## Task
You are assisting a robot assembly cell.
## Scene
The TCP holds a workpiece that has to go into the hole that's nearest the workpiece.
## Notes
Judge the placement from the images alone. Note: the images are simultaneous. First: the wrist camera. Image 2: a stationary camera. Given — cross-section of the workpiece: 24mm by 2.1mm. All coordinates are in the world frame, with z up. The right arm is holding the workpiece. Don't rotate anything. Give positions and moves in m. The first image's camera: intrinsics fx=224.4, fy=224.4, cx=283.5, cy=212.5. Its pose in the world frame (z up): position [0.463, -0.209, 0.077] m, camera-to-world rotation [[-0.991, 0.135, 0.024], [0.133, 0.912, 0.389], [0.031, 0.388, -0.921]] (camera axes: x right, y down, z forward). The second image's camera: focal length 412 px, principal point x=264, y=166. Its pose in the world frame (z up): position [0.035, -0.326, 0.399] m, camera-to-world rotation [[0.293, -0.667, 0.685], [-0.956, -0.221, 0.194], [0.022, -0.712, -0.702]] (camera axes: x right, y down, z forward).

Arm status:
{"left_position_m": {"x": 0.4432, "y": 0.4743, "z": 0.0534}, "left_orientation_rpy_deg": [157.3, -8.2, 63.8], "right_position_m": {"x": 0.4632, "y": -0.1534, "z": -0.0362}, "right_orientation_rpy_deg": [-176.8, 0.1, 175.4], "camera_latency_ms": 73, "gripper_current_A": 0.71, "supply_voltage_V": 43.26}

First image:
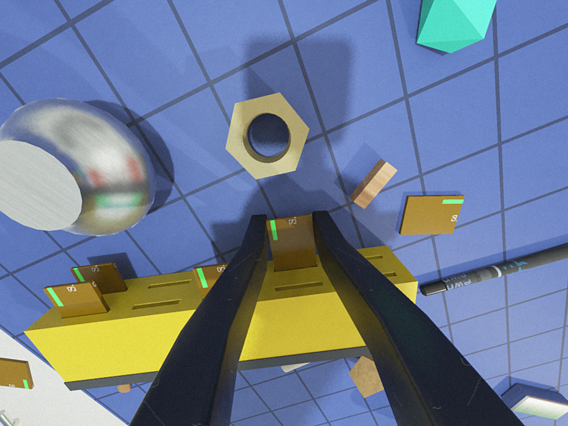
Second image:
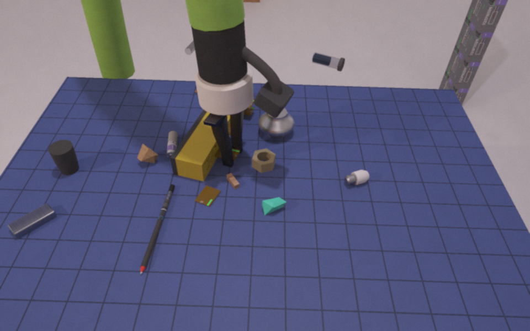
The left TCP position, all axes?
{"x": 0.4432, "y": 0.4743, "z": 0.0534}
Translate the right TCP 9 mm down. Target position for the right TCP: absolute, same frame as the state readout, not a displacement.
{"x": 0.4632, "y": -0.1534, "z": -0.0452}
